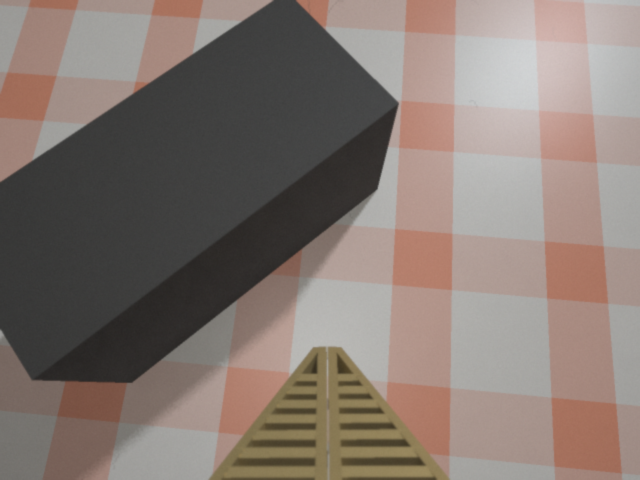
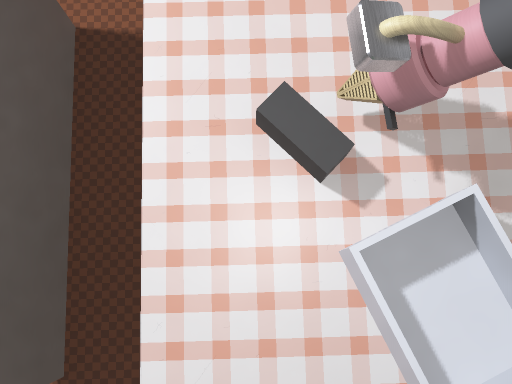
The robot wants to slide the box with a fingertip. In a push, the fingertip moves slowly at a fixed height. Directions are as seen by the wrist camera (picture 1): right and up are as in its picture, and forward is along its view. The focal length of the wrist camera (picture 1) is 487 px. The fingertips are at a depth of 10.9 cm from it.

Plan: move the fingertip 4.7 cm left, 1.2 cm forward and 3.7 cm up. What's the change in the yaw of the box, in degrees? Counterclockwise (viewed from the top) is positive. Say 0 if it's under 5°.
-33

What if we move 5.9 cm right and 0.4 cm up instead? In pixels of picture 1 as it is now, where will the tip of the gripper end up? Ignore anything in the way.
(590, 354)

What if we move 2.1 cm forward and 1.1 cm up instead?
(326, 310)

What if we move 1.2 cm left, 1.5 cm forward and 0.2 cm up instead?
(279, 348)

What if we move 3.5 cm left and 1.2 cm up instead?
(169, 319)

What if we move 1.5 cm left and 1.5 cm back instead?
(252, 394)
